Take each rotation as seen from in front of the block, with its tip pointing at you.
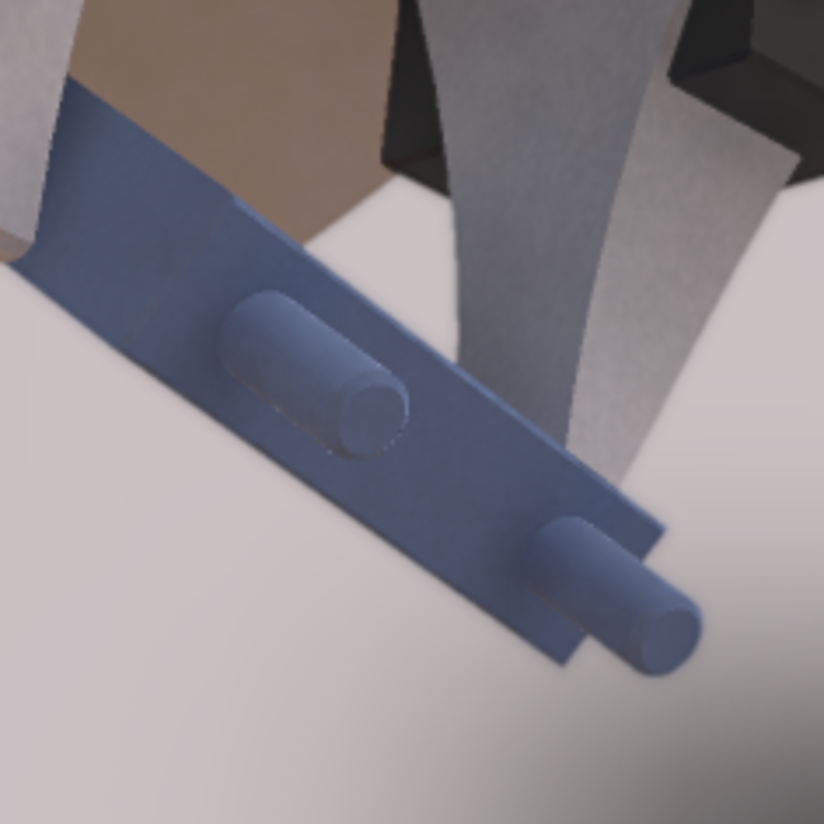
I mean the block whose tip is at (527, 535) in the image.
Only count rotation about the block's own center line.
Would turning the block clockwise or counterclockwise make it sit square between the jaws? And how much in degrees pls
9.6° counterclockwise
